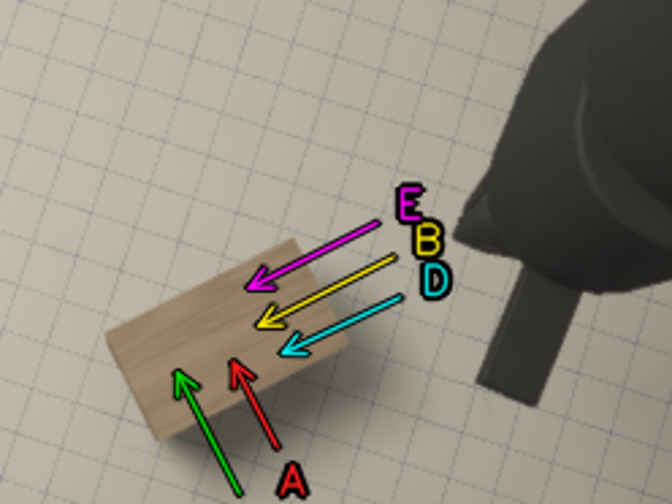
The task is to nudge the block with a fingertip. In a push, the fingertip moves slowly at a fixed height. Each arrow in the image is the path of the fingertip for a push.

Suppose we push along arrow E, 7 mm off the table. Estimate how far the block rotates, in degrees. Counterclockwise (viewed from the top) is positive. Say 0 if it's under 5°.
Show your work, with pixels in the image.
The push goes from (377, 223) to (249, 287).
In the image, it goes mostly left.
The center of mass is at (220, 344). Projected to the push's height, it's at (215, 348).
The push's line passes above the center of mass.
Pushing left, above the center of mass, turns it counterclockwise.
Answer: 15
